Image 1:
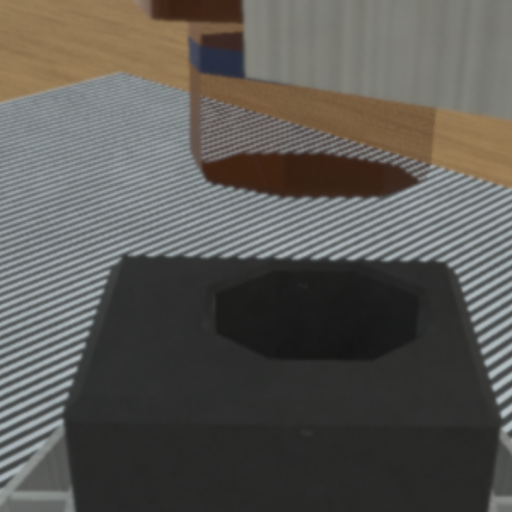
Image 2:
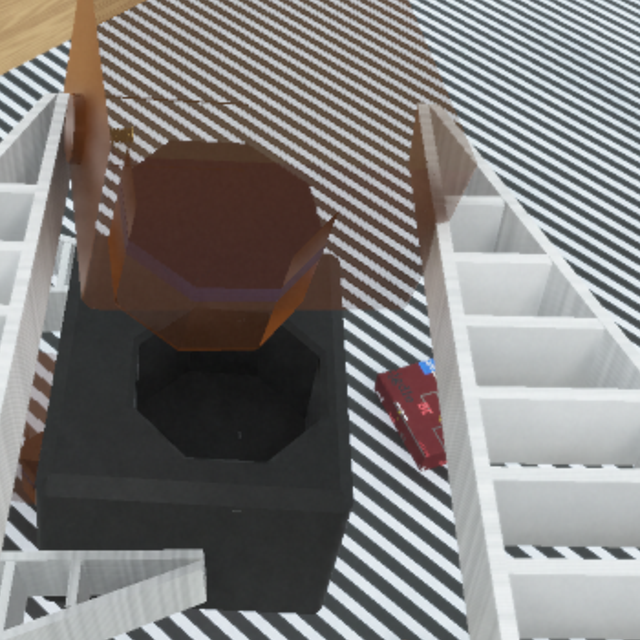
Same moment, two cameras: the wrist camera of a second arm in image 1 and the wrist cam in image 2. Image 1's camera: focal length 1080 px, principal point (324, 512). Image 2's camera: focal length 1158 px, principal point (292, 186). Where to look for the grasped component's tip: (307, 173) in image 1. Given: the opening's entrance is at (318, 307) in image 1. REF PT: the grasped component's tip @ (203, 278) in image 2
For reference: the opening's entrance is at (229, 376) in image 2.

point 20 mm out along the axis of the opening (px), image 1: (322, 163)
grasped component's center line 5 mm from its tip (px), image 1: (309, 131)
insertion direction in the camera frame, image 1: [-0.03, 0.81, 0.58]
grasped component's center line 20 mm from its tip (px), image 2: (231, 184)
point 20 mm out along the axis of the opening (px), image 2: (241, 294)
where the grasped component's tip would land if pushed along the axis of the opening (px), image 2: (193, 364)
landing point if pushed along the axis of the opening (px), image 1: (304, 325)

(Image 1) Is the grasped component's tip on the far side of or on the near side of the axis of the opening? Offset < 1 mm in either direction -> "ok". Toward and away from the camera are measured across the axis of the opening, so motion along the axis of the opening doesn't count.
near side

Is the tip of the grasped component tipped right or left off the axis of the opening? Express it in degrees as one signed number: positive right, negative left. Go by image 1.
-1

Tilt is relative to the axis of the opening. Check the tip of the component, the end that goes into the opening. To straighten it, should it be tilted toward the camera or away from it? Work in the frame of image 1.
Away from it

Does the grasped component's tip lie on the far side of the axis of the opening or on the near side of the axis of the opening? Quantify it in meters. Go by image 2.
0.0016 m to the far side

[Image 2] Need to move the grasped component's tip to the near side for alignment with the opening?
yes
